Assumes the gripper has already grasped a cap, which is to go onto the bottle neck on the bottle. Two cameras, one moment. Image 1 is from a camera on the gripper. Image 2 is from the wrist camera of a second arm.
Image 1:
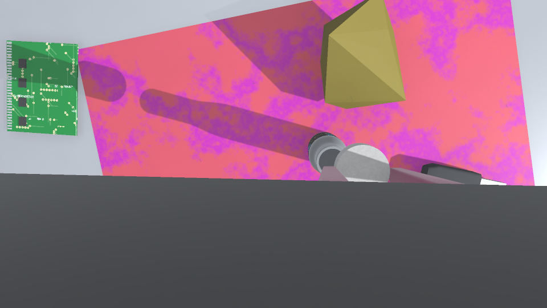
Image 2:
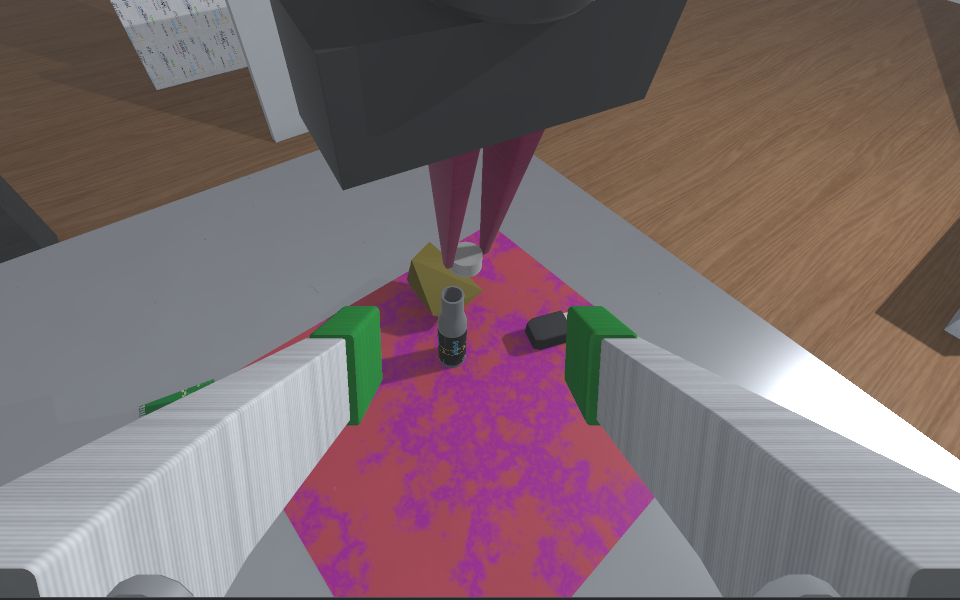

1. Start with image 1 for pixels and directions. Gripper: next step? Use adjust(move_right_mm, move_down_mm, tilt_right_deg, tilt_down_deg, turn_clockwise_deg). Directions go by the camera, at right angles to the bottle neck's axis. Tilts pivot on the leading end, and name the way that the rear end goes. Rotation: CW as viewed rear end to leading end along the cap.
adjust(-10.0, 0.5, 0, 0, 0)
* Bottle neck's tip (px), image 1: [332, 162]
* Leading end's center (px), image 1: [359, 167]
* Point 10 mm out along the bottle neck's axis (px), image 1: [333, 164]
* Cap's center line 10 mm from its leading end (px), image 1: [362, 171]
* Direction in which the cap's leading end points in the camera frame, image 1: [0.07, -0.10, 0.99]
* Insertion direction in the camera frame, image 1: [0.07, -0.10, 0.99]
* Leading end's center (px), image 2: [465, 265]
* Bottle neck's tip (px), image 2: [452, 294]
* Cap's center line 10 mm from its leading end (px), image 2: [465, 255]
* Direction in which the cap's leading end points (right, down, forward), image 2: [-0.04, 0.62, 0.78]
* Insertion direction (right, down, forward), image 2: [-0.04, 0.62, 0.78]
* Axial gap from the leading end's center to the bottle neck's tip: 25 mm
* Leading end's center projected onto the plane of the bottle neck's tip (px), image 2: [464, 288]
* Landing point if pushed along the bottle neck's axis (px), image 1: [352, 161]
